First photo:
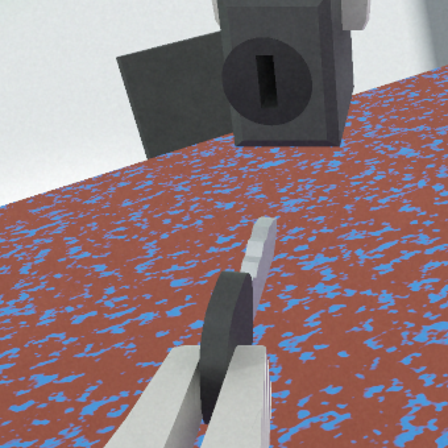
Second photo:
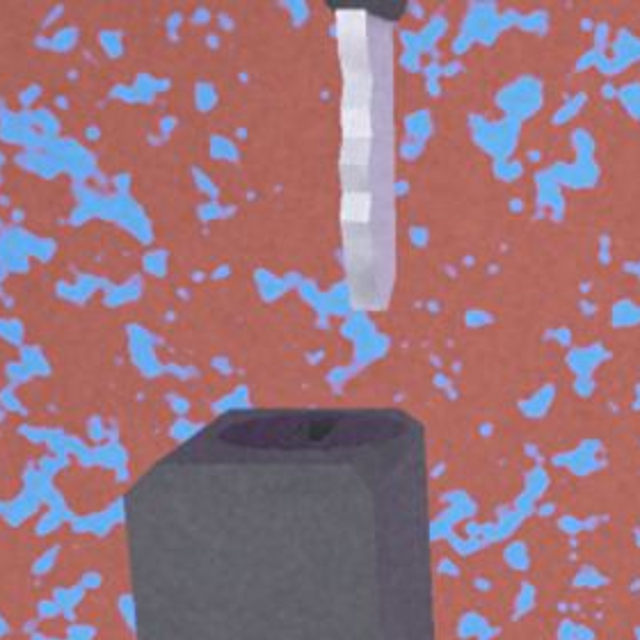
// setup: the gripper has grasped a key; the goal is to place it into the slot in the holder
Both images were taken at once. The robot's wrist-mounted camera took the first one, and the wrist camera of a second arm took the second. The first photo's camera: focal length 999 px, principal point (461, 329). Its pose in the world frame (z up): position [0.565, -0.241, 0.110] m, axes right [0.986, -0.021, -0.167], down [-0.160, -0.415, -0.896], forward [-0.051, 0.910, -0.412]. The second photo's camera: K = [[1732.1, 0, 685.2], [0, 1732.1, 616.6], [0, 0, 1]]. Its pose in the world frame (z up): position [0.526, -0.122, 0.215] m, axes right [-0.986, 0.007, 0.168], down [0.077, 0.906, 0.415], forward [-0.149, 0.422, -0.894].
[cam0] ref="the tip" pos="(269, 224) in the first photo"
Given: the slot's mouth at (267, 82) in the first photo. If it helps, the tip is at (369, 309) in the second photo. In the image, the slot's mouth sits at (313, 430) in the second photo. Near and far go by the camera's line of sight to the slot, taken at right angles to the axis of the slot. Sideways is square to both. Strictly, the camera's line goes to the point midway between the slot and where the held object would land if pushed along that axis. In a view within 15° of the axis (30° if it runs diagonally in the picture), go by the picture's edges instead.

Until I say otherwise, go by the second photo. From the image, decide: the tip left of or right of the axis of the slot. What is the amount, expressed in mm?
5.1 mm right
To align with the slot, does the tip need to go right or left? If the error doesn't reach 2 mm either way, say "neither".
left
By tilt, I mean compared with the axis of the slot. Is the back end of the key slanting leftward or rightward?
It slants rightward.
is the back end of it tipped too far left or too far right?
right
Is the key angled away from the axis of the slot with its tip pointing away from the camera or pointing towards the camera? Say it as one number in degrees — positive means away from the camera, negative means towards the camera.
-4
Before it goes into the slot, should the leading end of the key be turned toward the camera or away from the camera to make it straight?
away
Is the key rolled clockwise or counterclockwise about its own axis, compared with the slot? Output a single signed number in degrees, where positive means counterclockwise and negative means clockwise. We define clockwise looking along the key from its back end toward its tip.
-6
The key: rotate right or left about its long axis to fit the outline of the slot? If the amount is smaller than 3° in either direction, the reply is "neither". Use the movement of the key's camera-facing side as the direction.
right
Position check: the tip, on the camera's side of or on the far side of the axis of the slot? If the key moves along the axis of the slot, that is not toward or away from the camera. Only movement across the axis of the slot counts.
far side
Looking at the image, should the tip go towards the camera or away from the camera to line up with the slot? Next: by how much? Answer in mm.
21.3 mm towards
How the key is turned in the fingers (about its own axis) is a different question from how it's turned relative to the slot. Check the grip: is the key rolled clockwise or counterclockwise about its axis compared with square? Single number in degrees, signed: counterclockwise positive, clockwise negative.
-6
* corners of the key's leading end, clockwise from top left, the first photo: (261, 216), (276, 218), (276, 231), (261, 229)
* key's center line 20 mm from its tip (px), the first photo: (246, 291)
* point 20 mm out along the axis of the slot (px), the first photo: (245, 127)
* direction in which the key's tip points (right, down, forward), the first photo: [0.01, -0.59, 0.81]
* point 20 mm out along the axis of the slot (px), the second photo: (296, 163)
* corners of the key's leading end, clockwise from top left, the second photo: (351, 309), (360, 308), (387, 309), (379, 310)
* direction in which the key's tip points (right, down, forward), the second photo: [-0.02, 0.97, 0.23]
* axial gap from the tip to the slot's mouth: 6.5 mm
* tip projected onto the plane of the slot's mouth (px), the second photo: (373, 382)
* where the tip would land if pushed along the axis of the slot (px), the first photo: (274, 207)
